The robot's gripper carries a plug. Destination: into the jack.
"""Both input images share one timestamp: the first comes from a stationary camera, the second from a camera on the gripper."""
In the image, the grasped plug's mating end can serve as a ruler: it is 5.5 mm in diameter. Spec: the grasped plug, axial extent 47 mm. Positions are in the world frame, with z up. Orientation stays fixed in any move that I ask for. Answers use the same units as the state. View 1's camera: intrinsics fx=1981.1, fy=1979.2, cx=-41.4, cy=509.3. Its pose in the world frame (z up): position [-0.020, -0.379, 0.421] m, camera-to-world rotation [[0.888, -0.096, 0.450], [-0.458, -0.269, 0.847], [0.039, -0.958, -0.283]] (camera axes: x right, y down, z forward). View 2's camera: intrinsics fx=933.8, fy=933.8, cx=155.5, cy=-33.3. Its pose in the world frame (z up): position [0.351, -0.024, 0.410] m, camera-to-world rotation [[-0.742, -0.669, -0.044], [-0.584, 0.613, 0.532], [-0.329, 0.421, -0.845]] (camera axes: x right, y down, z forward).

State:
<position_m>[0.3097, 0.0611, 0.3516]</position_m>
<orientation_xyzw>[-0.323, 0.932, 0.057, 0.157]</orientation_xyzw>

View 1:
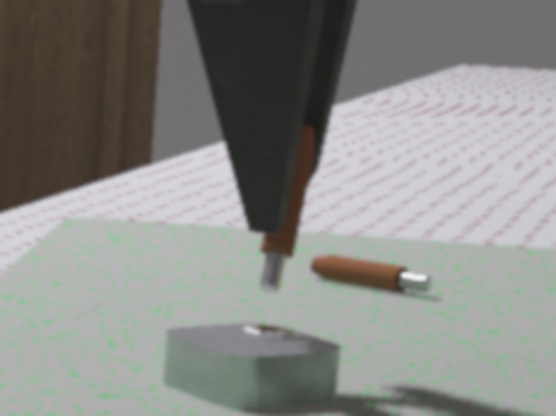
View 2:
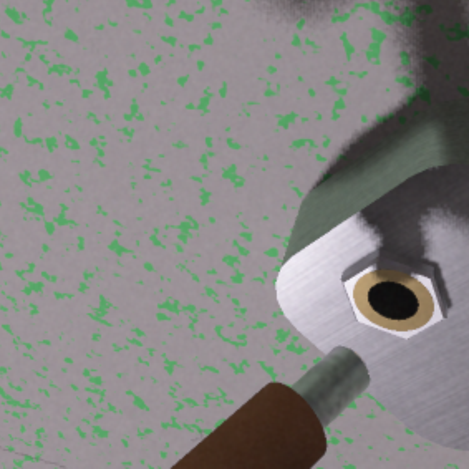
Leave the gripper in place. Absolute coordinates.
[0.3097, 0.0611, 0.3516]
